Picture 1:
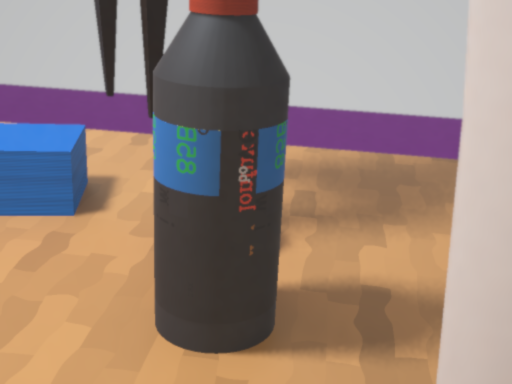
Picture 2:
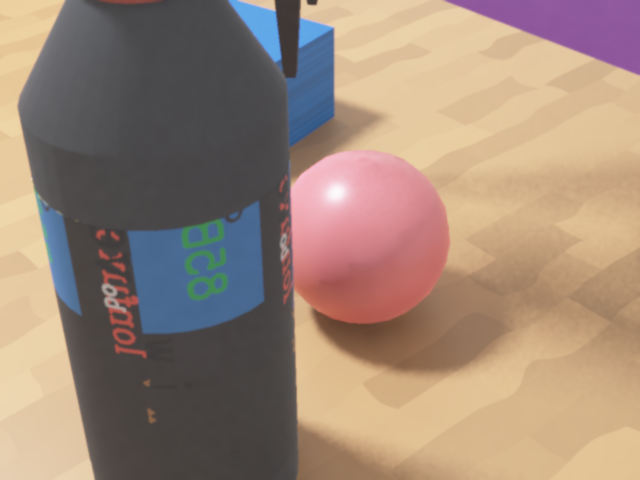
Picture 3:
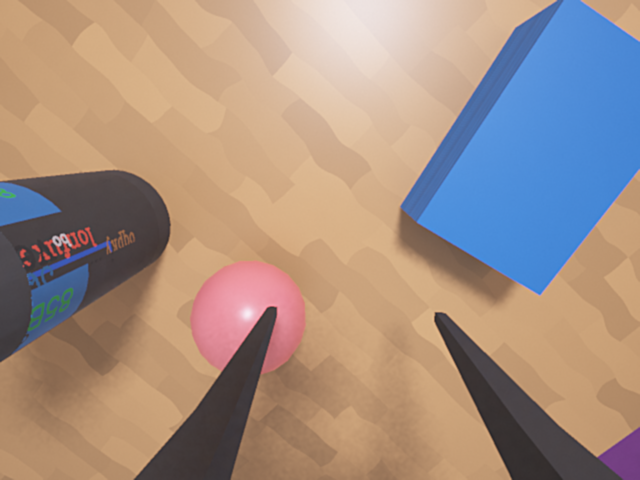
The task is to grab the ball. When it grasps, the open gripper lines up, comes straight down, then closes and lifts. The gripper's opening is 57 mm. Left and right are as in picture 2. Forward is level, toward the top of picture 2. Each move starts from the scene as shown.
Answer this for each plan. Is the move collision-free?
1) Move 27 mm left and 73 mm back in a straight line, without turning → No
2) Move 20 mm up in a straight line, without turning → Yes
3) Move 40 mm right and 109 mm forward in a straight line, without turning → Yes
